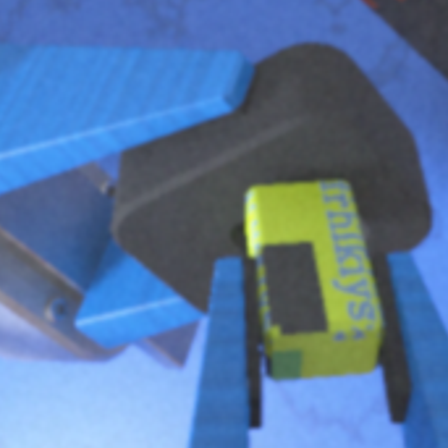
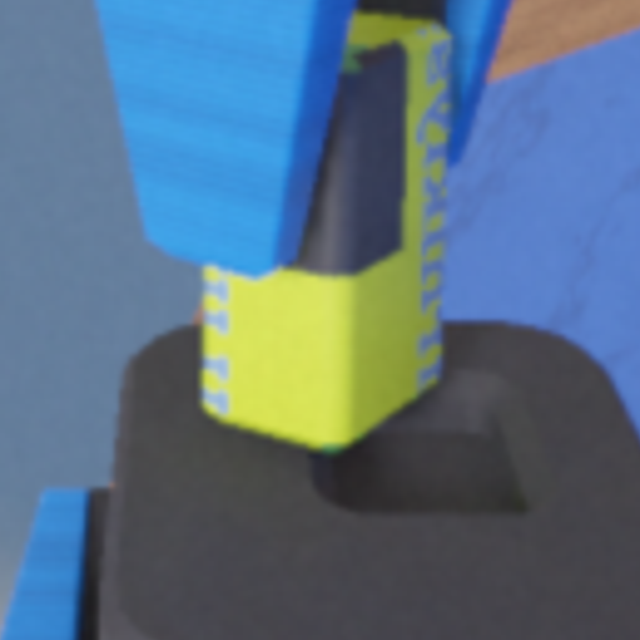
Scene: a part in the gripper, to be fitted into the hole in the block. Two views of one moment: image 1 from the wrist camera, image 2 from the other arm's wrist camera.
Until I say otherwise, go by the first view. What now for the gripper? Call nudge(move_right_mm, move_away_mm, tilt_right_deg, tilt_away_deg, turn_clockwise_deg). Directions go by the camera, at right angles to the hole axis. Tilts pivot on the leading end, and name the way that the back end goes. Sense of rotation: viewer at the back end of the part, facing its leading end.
nudge(0.0, 6.7, -4, 2, -35)

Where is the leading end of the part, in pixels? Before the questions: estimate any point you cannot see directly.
[297, 206]

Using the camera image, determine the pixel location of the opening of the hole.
[299, 234]

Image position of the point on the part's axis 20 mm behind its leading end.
[319, 326]

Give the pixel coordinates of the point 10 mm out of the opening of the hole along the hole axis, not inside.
[304, 291]

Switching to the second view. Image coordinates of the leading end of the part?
[324, 400]

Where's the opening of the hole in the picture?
[422, 436]

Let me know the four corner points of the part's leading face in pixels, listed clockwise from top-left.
[212, 417], [315, 355], [431, 384], [335, 452]

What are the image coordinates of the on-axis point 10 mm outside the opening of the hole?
[428, 288]

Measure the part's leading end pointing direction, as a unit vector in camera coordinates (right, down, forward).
[0.00, 0.98, 0.20]

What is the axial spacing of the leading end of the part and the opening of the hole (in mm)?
0.7 mm

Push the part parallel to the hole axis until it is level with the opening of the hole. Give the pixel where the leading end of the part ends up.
[324, 410]

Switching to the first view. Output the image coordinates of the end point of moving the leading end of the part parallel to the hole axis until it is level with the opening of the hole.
[297, 202]

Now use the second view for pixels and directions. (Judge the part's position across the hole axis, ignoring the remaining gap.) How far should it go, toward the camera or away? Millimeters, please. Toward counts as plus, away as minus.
+2.6 mm

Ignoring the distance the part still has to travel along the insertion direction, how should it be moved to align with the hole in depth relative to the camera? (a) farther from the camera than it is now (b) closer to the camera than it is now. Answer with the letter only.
b
